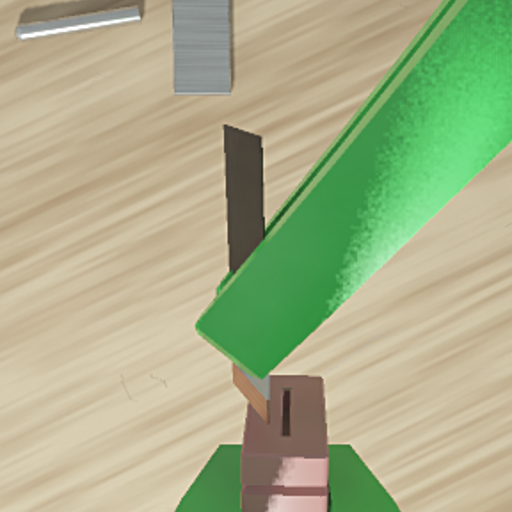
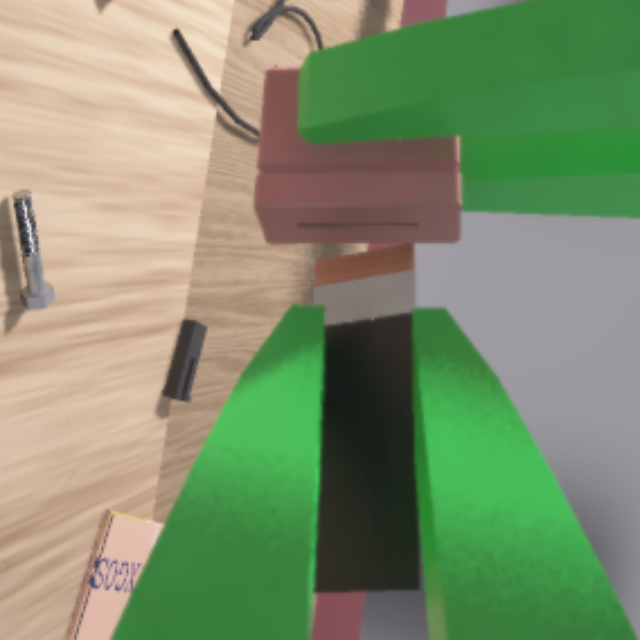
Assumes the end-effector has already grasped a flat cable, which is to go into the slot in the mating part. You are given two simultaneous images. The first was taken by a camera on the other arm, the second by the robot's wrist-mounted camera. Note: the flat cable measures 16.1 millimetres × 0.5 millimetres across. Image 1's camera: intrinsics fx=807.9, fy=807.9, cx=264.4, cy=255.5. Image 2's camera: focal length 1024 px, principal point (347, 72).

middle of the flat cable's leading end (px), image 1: (250, 402)

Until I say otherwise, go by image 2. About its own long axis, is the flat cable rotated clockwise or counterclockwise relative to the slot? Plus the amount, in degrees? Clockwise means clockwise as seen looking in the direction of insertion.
counterclockwise, 24 degrees
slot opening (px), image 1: (286, 410)
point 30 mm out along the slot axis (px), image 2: (353, 447)
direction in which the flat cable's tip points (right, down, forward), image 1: [0.02, 0.96, 0.28]
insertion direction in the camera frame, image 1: [0.00, 0.96, 0.27]
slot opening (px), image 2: (359, 225)

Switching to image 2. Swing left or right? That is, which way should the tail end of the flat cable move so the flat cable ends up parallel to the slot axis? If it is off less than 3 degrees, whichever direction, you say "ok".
ok
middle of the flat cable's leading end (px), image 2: (363, 252)

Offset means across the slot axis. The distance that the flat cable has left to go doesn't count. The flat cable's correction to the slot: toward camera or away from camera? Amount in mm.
Toward camera, 5.7 mm.

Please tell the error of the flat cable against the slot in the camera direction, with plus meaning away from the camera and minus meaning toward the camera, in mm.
+5.7 mm
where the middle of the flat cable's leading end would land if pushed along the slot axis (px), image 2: (364, 242)

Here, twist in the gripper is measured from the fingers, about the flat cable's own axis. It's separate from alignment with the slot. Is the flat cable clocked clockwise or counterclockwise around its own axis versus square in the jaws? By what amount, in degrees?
counterclockwise, 29 degrees

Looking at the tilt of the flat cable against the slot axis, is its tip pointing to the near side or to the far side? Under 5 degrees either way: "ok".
ok

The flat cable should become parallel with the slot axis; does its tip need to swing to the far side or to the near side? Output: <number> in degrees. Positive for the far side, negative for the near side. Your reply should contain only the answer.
1
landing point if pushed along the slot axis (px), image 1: (250, 410)
